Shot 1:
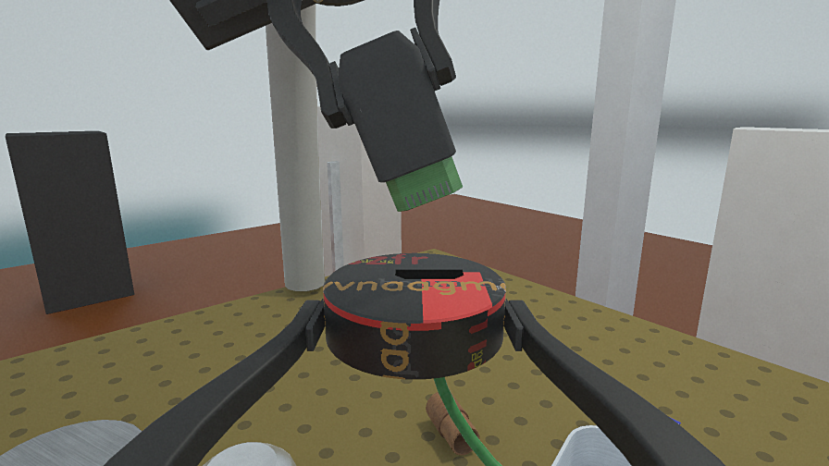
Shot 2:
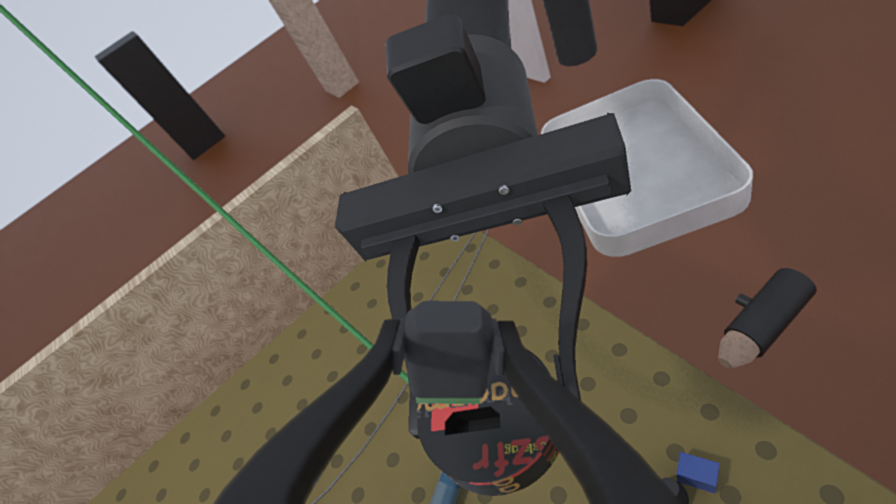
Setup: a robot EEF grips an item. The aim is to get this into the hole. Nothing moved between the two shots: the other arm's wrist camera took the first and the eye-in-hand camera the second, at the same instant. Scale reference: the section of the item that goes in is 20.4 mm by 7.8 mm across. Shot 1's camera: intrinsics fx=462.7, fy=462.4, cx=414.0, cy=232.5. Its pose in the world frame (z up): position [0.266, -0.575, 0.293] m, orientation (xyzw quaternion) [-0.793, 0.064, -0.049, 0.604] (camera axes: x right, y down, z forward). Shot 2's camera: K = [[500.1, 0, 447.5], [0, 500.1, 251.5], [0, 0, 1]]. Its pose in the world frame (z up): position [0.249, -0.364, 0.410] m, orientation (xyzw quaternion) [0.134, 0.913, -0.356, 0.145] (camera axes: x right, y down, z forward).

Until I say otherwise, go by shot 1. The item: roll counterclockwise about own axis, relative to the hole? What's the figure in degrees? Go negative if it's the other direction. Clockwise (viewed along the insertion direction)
0.0
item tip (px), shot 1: (430, 199)
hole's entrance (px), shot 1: (429, 274)
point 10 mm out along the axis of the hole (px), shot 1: (429, 243)
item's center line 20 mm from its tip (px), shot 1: (405, 134)
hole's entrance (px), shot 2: (471, 420)
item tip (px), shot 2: (448, 392)
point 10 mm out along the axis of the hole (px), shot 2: (462, 409)
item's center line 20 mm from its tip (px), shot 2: (448, 363)
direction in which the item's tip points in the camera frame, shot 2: [0.00, 0.65, 0.76]
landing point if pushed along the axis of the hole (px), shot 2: (471, 419)
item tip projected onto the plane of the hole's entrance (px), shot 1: (429, 274)
